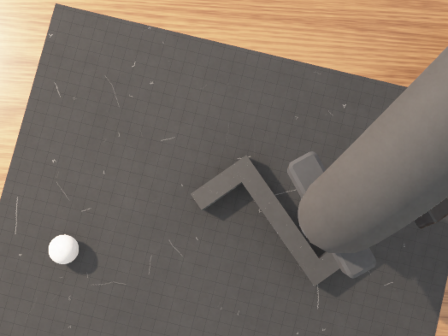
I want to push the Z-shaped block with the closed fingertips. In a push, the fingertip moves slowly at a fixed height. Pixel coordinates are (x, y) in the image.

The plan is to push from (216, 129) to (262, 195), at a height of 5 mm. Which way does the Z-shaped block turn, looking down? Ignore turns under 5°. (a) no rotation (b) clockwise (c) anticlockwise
a
